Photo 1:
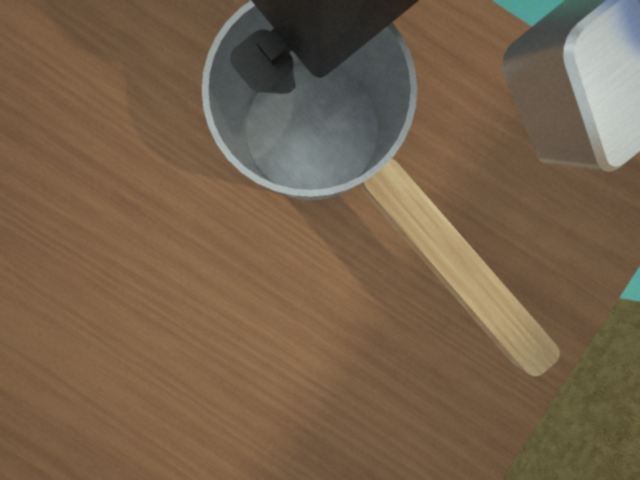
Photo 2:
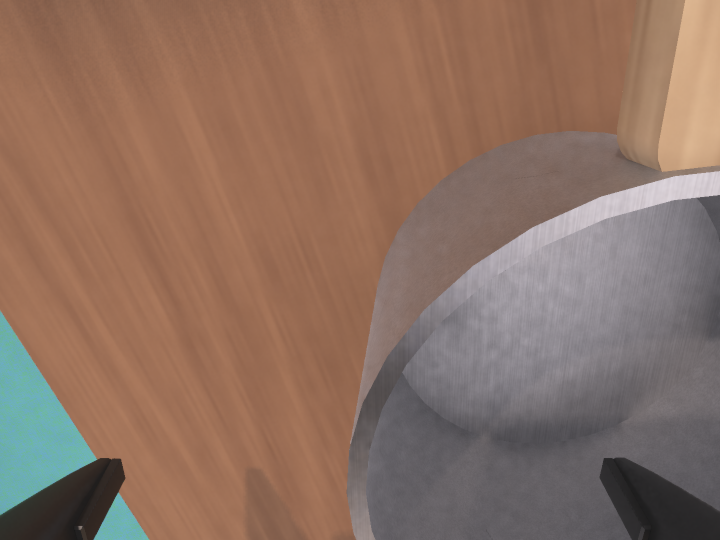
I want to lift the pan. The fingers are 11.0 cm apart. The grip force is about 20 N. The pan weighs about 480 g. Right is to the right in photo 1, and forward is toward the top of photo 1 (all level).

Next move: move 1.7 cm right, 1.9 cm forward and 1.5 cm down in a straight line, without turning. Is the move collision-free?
Yes.
